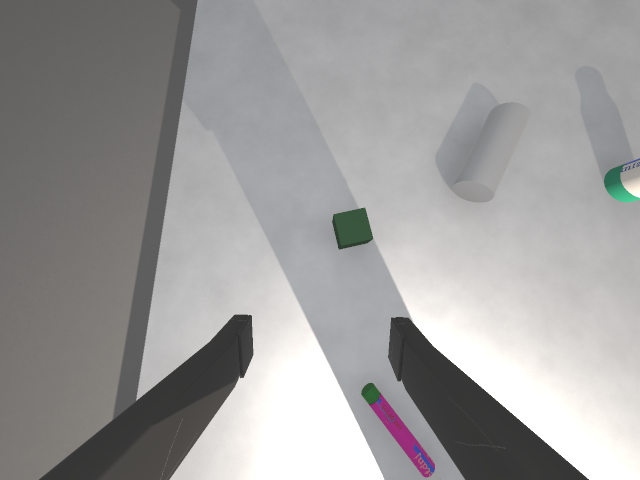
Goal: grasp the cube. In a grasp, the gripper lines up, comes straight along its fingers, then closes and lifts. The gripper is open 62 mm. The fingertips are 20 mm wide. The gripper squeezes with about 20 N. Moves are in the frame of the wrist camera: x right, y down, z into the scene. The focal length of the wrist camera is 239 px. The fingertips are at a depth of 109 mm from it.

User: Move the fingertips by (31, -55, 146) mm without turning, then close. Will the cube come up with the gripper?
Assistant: Yes.
